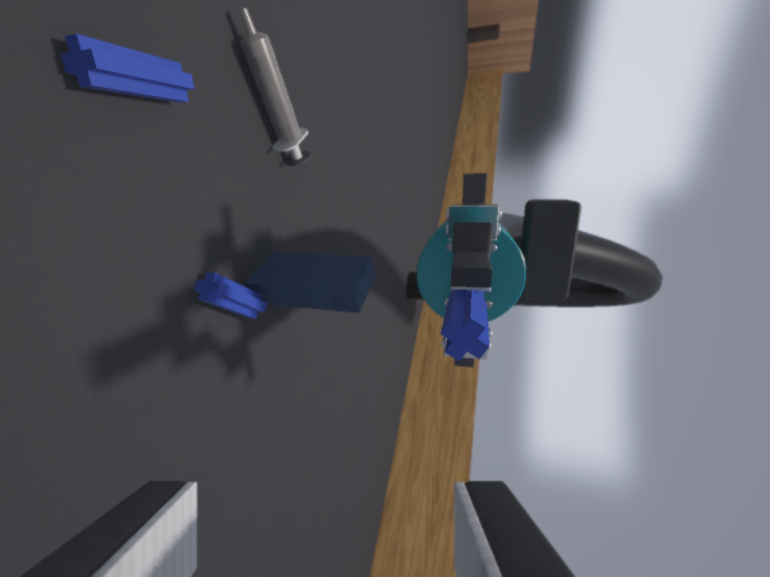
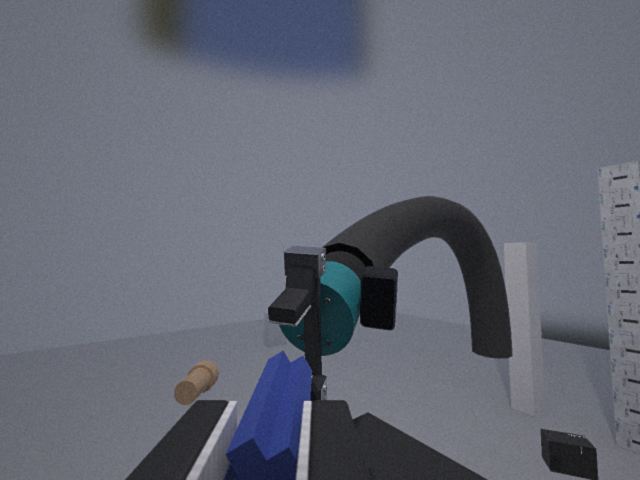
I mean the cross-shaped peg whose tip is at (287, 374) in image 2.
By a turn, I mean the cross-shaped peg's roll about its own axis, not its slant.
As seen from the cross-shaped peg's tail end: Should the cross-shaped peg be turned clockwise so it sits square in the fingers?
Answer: yes
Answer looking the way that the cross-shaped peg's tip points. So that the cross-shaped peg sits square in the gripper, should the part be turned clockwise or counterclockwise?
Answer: clockwise
